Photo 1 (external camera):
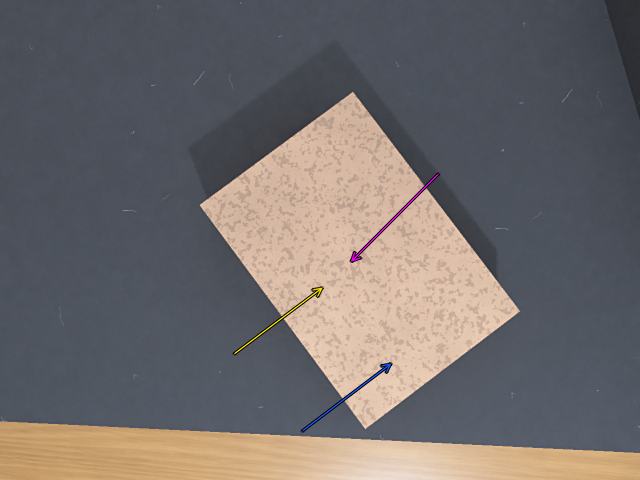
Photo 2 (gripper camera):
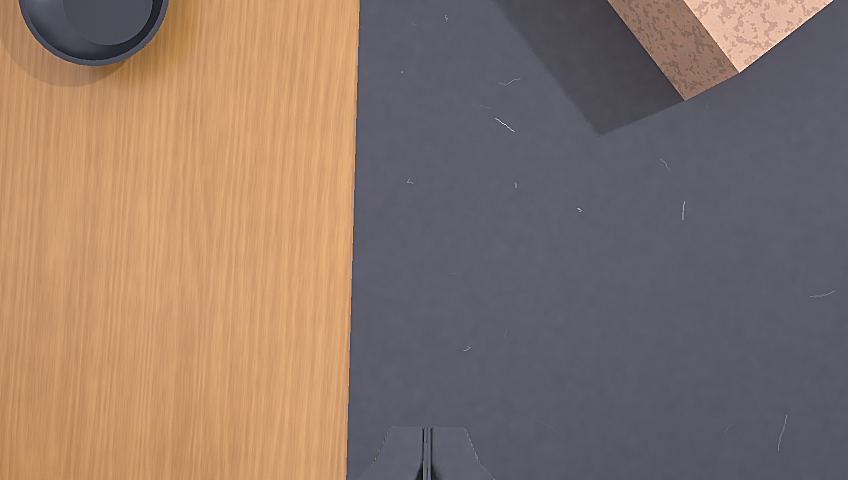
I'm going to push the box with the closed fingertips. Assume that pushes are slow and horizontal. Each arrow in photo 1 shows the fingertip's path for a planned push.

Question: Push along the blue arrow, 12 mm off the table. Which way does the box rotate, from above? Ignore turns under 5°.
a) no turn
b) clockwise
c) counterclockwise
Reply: c
